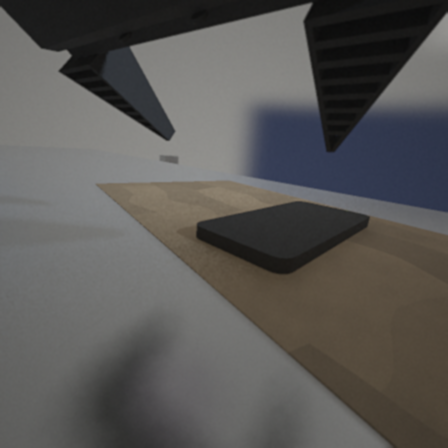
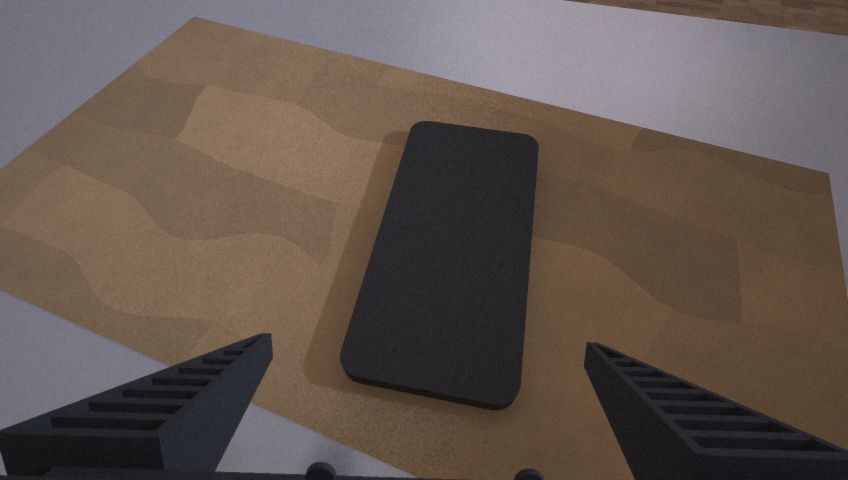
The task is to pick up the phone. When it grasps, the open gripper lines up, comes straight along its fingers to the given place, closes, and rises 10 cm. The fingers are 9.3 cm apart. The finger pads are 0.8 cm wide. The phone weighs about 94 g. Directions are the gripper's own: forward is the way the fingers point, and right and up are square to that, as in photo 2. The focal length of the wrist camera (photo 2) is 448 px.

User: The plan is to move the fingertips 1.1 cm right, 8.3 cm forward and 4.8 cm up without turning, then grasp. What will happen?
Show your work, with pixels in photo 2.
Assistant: Open fingertips: [353, 157] and [562, 162]
Their height above the table: 5.0 cm
Way in: clear.
Between the pads: nothing. They close 4.9 cm to the side of it.
Answer: The fingers miss it, and close on air.

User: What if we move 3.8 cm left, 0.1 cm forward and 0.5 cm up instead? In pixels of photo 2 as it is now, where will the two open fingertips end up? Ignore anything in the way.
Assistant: [147, 324] and [457, 333]

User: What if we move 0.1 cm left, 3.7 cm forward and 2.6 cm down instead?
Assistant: [307, 358] and [543, 365]

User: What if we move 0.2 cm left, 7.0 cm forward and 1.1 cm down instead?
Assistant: [323, 290] and [527, 296]

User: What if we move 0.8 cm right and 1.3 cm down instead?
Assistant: [299, 385] and [605, 394]

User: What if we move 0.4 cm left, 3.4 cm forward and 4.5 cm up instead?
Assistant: [284, 180] and [554, 186]

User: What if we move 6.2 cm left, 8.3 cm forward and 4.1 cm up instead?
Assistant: [194, 170] and [398, 175]

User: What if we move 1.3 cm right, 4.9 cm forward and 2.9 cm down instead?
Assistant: [349, 351] and [571, 358]
